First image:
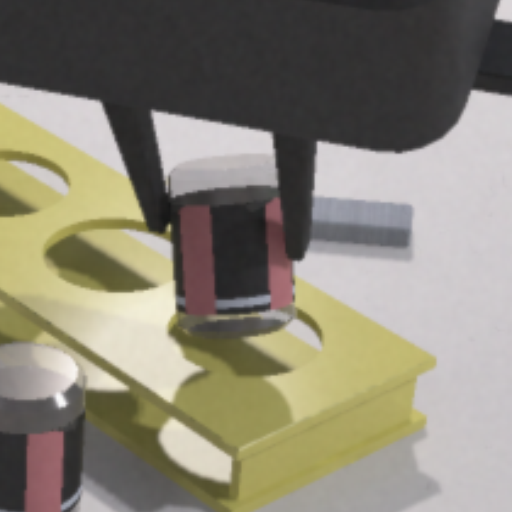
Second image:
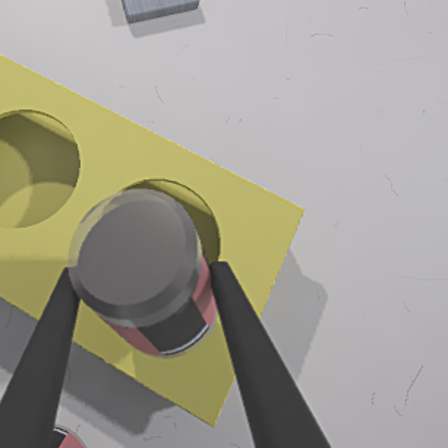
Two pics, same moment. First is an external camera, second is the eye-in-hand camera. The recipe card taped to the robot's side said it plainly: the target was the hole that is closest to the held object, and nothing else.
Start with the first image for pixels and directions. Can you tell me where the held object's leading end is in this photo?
[236, 328]
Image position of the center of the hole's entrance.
[244, 334]
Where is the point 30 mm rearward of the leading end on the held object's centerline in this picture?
[229, 195]
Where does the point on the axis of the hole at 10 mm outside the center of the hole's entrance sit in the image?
[248, 297]
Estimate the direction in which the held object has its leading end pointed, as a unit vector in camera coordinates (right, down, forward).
[0.10, 0.95, 0.30]
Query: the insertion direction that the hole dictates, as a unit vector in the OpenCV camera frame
[0.01, 0.78, 0.62]
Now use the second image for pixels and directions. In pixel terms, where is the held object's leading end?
[168, 302]
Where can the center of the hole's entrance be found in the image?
[156, 241]
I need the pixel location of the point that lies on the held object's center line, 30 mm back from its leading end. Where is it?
[138, 258]
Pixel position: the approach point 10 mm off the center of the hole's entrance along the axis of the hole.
[157, 237]
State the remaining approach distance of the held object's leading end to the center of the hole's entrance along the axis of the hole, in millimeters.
11.4 mm
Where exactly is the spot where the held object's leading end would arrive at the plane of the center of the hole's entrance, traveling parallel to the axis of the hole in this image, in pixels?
[166, 302]
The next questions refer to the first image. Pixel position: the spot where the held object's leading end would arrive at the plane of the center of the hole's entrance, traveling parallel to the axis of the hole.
[232, 370]
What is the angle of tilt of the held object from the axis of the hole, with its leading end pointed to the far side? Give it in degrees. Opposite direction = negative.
-19.8
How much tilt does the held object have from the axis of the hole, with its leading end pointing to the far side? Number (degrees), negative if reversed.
-19.8
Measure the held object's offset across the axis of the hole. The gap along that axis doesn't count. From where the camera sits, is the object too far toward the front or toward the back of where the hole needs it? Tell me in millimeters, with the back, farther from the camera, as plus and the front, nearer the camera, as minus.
-15.9 mm
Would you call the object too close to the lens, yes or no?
Yes
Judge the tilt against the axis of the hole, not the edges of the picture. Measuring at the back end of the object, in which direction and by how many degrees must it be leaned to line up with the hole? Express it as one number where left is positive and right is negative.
-8.7°
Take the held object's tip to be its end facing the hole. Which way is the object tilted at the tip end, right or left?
Right
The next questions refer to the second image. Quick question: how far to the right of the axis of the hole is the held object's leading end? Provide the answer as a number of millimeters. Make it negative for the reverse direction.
2.5
